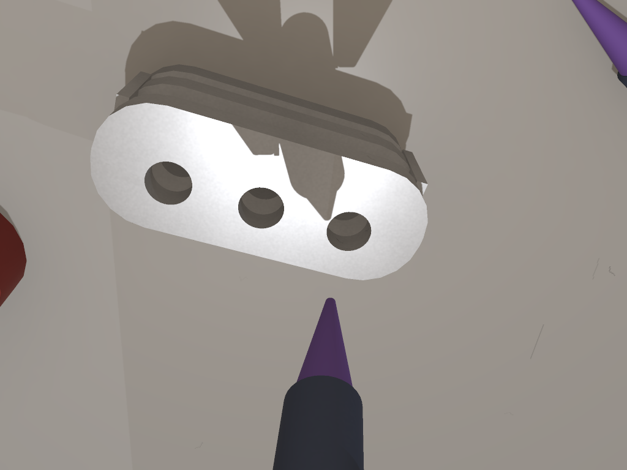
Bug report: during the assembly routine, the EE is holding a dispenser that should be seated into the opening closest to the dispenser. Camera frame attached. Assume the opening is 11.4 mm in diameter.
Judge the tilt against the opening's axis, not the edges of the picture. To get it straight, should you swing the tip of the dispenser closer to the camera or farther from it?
closer
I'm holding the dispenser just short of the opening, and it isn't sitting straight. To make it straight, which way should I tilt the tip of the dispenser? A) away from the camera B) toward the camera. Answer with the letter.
B
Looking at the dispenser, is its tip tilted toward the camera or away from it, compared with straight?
away
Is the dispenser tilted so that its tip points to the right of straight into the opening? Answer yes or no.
yes
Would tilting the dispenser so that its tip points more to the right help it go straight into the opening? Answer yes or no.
no
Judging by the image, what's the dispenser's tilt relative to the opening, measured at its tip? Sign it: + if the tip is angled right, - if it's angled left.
5°
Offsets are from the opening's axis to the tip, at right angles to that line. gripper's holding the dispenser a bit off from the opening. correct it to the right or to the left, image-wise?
to the right
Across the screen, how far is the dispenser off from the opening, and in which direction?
6.2 mm to the left
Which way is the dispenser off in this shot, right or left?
It's off to the left.
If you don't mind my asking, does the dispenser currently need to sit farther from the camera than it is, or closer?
closer
